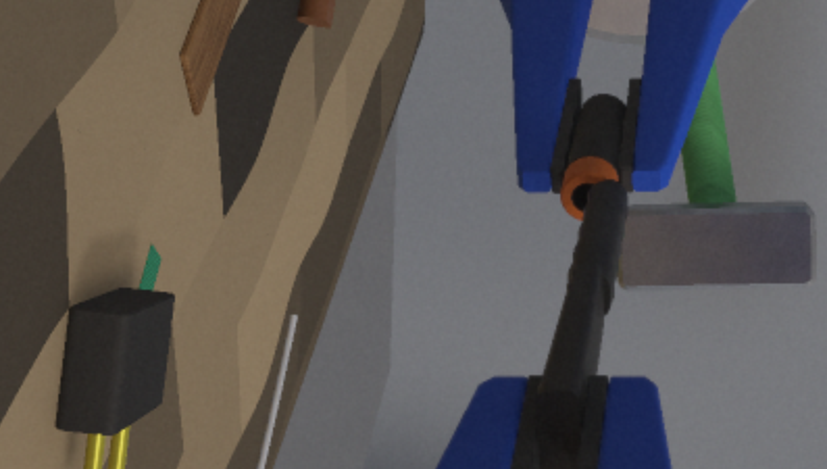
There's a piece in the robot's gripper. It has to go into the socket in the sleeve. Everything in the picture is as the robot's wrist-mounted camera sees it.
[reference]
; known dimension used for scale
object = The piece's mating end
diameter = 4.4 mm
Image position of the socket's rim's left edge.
x=572, y=195
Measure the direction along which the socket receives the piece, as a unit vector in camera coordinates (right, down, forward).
[0.02, -0.41, 0.91]
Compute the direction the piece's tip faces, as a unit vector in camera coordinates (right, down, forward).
[0.02, -0.34, 0.94]
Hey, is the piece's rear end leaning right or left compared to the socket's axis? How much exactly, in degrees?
Left, 1°
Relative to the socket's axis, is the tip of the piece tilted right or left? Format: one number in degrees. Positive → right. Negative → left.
1
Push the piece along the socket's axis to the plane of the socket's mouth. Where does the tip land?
x=610, y=191
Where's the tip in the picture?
x=610, y=192
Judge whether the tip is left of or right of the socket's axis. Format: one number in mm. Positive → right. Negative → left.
3.2
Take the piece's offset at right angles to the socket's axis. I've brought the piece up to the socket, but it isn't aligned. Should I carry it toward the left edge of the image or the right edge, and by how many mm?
The left edge, 3.2 mm
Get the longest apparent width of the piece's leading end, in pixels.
29 px
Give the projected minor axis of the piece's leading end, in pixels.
27 px
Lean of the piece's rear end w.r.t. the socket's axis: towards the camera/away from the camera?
Towards
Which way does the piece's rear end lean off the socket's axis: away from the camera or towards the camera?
Towards
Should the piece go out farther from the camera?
Yes
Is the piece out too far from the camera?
No
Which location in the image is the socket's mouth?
x=587, y=198
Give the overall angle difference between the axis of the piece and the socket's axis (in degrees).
4°
